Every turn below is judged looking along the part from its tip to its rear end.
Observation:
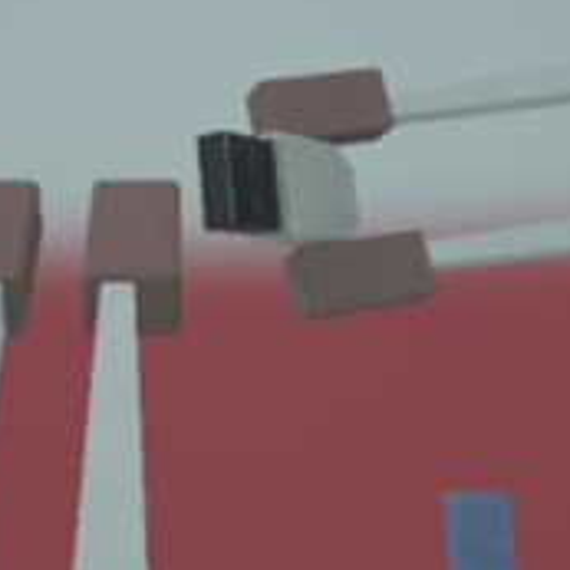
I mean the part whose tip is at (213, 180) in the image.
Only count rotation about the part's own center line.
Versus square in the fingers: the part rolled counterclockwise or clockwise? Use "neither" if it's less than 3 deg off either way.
clockwise
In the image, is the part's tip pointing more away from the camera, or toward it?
toward
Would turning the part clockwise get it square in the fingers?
no
